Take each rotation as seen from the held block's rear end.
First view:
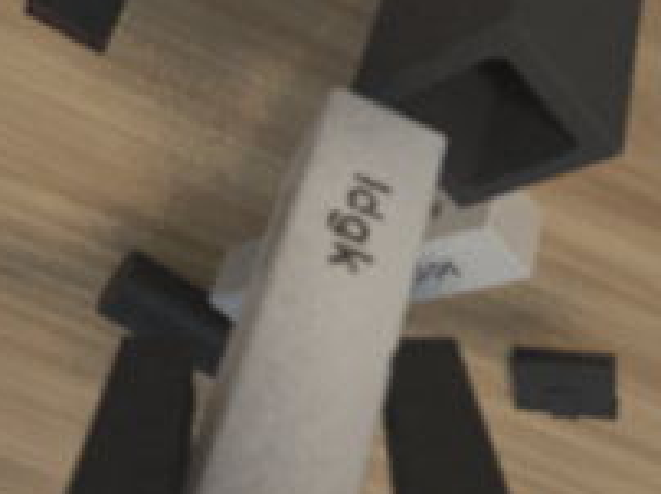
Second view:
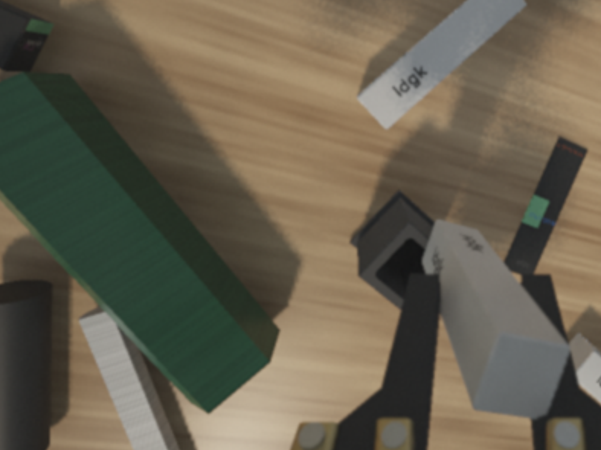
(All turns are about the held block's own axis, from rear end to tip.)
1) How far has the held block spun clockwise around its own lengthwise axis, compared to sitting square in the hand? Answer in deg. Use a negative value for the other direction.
20
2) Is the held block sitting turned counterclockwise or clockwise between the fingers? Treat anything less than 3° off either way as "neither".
clockwise
